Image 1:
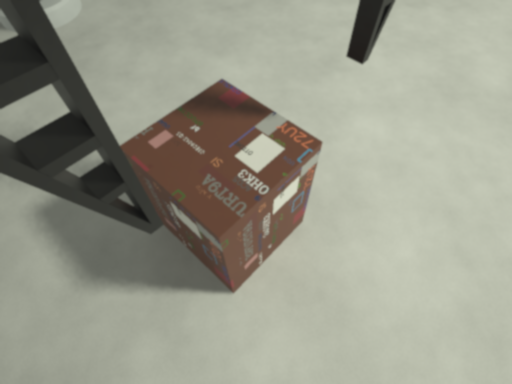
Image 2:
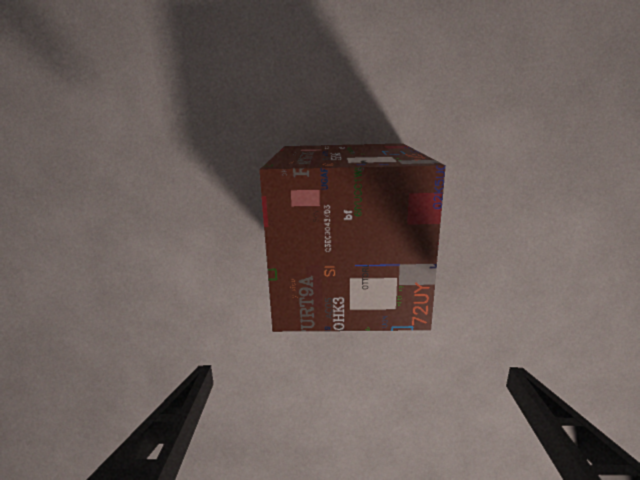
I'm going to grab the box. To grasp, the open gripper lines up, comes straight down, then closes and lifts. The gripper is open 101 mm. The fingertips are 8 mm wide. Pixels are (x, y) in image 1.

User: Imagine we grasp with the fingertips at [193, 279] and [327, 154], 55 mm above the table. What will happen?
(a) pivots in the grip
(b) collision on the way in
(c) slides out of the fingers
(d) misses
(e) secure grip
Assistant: e
